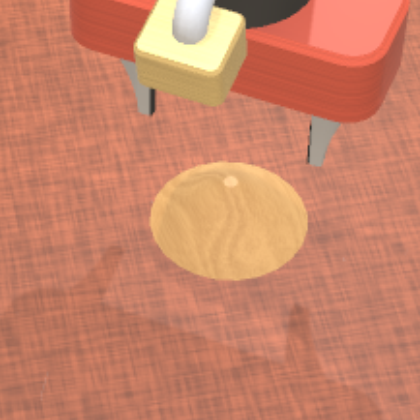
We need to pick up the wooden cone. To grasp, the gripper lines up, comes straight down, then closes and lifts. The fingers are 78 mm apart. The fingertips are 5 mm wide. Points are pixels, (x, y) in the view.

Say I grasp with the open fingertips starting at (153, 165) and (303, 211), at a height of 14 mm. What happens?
It slips out of the fingers as they lift.
